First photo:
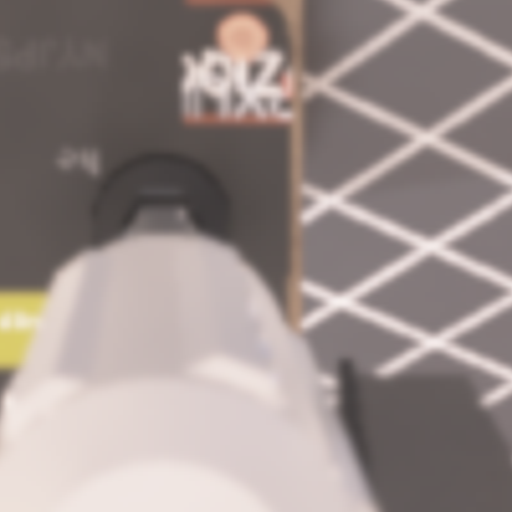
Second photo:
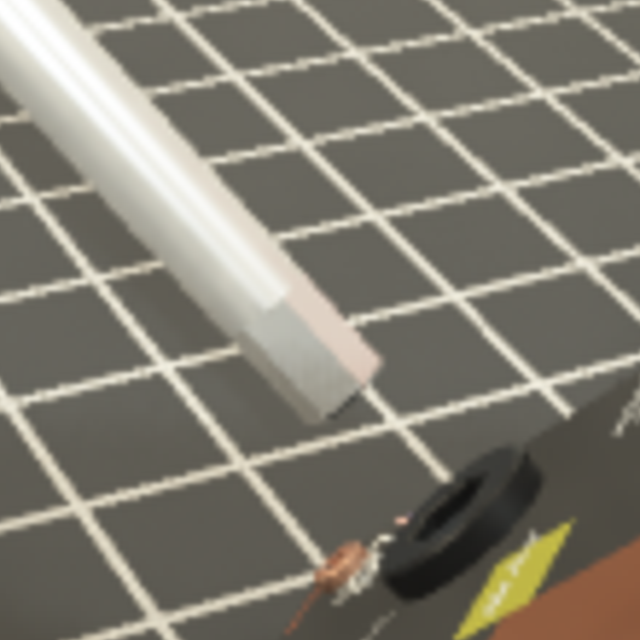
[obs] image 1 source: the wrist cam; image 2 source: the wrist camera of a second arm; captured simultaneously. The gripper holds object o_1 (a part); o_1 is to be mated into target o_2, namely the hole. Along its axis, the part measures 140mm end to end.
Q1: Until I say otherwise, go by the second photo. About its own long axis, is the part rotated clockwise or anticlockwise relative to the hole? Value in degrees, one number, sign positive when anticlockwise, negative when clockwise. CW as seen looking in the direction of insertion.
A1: 0
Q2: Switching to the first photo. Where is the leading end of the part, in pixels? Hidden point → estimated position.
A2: x=162, y=239
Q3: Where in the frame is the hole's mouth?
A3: x=162, y=226
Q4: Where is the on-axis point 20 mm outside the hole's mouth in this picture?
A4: x=162, y=246
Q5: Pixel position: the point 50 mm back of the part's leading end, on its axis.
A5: x=162, y=305
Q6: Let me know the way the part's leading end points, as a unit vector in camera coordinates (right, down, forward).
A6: [0.00, -0.04, 1.00]
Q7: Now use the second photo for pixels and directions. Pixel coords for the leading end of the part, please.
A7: x=348, y=396
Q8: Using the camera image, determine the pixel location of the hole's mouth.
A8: x=446, y=508
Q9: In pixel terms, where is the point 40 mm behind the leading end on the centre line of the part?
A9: x=12, y=22
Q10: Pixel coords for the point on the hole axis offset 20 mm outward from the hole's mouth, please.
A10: x=282, y=326
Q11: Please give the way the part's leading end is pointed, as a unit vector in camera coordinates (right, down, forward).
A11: [0.66, 0.74, 0.07]
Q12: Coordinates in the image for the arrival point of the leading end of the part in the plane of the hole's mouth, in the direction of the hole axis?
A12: x=447, y=507
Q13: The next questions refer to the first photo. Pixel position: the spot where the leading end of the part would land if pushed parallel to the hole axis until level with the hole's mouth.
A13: x=162, y=227
